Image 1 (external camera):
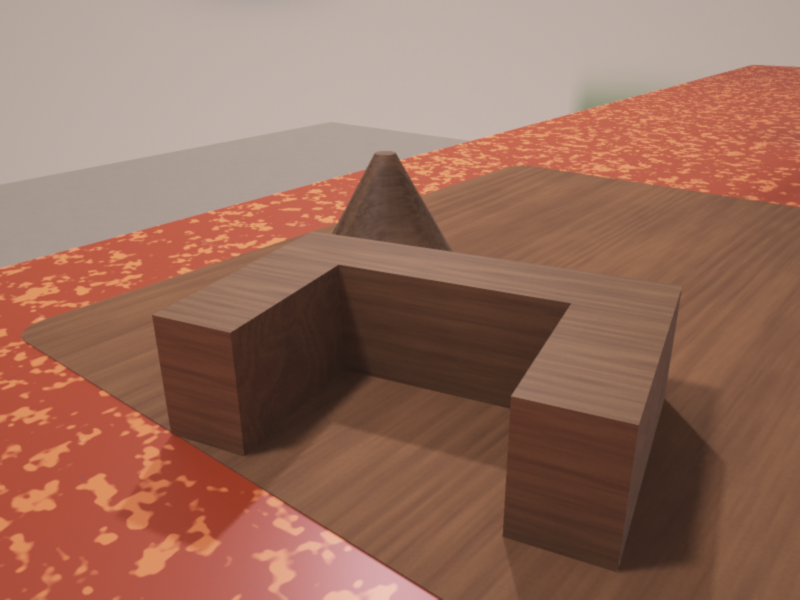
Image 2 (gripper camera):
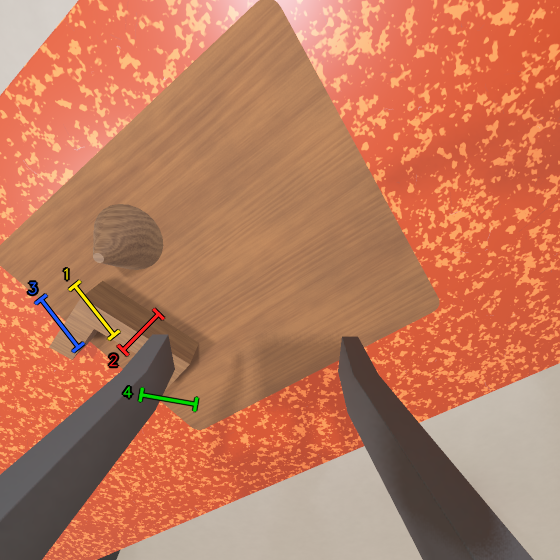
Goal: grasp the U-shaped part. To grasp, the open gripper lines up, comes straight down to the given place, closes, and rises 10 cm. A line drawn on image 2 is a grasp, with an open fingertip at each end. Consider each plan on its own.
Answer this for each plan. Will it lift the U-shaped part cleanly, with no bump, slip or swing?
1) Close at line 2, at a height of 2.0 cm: Yes
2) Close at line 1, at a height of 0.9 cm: Yes
